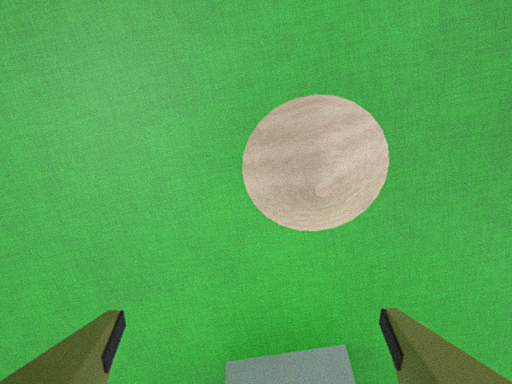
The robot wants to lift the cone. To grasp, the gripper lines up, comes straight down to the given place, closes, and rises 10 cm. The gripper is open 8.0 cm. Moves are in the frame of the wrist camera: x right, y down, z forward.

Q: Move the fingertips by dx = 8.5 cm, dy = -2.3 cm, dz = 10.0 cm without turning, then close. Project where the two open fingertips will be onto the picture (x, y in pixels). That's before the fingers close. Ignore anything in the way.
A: (336, 222) and (480, 221)

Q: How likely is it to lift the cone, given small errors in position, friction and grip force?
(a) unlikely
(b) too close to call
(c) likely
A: a

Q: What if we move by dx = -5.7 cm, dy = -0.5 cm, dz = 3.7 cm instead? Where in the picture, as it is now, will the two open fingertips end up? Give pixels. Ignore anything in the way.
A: (11, 278) and (210, 276)

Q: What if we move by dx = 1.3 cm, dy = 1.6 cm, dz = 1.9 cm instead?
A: (177, 346) and (399, 344)
